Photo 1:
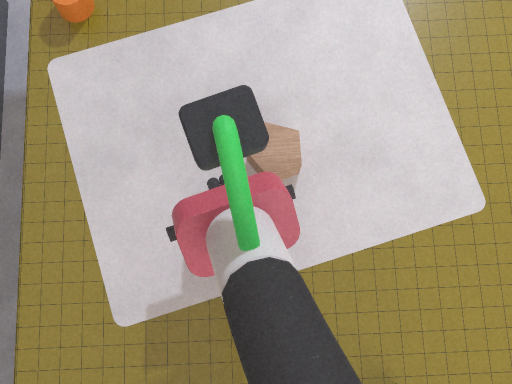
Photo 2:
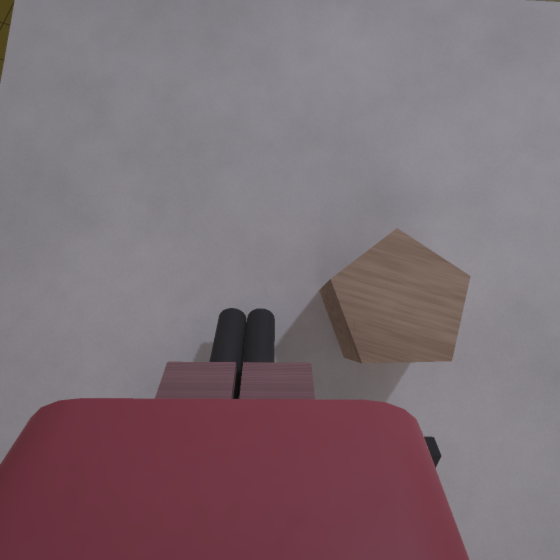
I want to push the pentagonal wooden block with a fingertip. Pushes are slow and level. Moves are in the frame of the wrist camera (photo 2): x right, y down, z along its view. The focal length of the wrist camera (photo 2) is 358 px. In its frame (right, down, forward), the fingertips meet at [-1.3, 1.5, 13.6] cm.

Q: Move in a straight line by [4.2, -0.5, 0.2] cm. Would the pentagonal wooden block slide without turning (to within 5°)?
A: Yes

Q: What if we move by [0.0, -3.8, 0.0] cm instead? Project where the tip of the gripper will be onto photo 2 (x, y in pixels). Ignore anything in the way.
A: [246, 220]

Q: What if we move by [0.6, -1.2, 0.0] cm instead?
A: [262, 287]

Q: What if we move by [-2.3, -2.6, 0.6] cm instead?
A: [191, 252]
